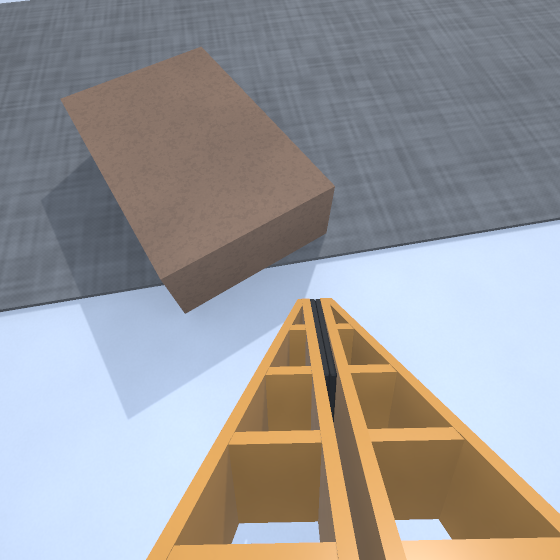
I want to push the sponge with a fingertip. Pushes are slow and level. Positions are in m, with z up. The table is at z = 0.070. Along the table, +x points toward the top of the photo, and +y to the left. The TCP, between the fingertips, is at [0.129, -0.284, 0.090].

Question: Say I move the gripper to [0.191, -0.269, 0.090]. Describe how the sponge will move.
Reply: It slides, and turns counterclockwise by about 15° (seen from above).

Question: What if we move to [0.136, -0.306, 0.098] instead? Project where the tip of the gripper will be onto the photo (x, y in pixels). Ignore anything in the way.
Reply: [388, 292]
